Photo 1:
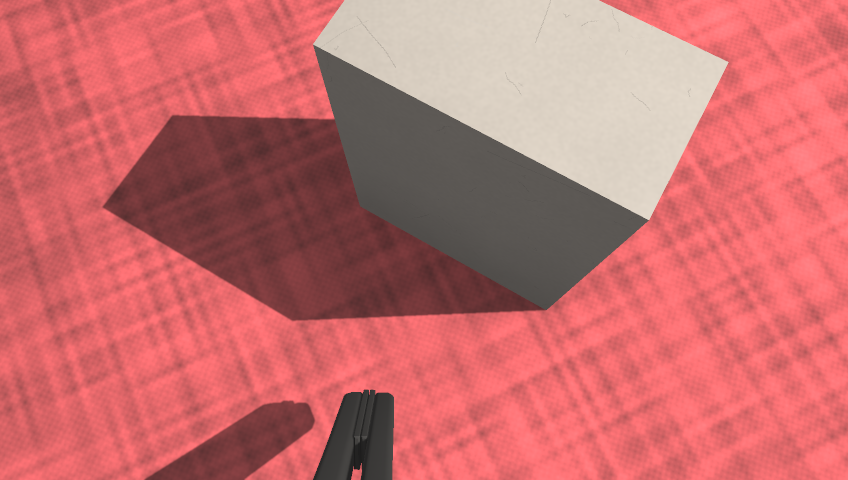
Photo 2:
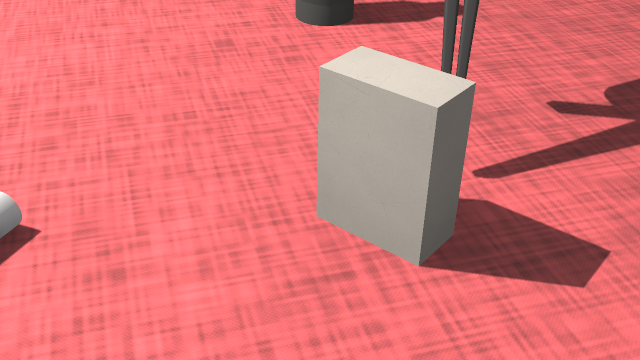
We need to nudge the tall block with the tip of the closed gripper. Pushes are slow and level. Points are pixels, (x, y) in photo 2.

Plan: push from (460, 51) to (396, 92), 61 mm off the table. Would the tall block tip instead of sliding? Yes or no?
Yes
